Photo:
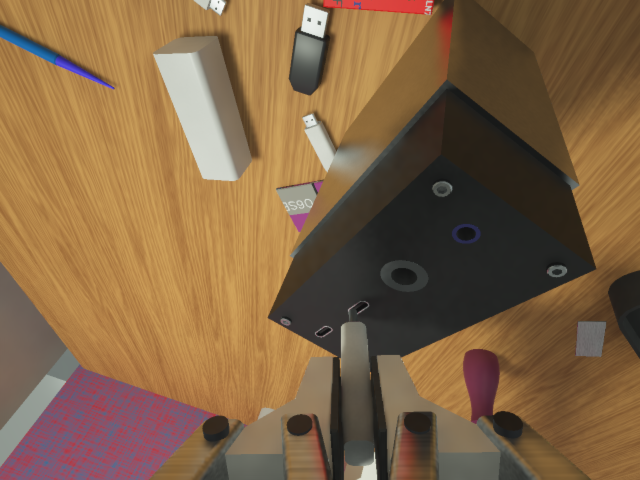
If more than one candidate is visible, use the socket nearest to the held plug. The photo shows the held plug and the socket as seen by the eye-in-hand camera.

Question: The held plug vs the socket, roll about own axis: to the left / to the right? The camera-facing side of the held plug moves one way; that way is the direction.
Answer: left
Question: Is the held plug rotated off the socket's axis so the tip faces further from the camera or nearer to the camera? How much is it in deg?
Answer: further, 15 deg
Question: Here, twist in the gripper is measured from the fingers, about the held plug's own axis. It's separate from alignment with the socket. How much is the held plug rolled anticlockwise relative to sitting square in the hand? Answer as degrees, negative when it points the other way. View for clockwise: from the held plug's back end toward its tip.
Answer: 0
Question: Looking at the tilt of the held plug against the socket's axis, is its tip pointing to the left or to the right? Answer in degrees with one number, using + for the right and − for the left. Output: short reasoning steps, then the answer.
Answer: Tip at (353, 318)
30 mm back along its center line: (357, 405)
If it were straight, that would be at (328, 415)
The difference has a component of 24.8 px to the right
At about 4.07 px/mm, that's 24.8 / 4.07 = 6.1 mm
Its back end leans asin(6.1 / 30) = 12° that way, so its tip points to the left
So: -12
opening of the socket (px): (358, 307)
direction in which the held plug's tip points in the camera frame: [0.03, -0.53, 0.85]
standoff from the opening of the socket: 3.2 mm
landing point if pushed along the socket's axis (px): (355, 309)
